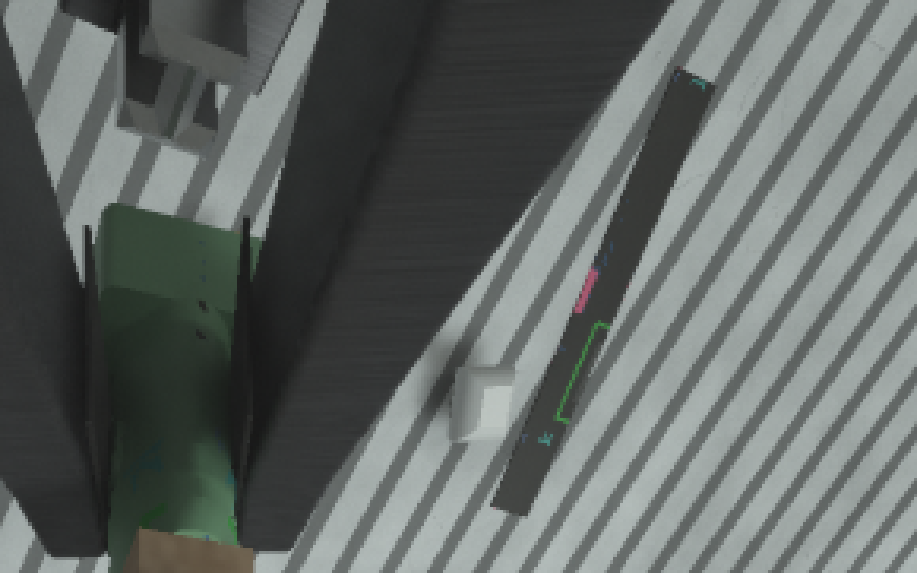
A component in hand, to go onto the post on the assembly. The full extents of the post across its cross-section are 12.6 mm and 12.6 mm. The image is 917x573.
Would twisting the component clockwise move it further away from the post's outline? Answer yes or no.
No

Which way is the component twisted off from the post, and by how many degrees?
Counterclockwise, 5°

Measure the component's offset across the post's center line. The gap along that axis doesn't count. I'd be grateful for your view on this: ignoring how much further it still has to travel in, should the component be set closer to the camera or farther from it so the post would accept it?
closer

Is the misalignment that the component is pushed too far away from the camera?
Yes

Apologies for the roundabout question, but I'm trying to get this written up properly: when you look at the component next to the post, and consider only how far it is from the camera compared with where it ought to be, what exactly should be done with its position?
Move it closer to the camera

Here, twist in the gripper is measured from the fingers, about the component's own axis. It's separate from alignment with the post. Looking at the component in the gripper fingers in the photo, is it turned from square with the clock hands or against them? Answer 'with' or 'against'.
with

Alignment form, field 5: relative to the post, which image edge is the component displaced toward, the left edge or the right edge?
Left edge

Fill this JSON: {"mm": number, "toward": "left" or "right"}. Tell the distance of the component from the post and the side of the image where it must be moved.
{"mm": 2, "toward": "right"}

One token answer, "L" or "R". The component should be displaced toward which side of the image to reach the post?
R
